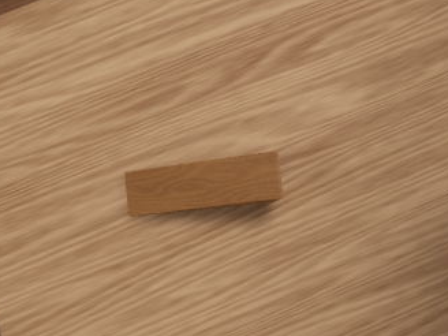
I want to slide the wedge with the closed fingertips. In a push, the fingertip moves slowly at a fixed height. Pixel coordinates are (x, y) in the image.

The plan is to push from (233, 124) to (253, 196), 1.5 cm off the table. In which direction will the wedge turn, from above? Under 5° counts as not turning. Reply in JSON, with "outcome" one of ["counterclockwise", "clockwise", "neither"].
{"outcome": "clockwise"}
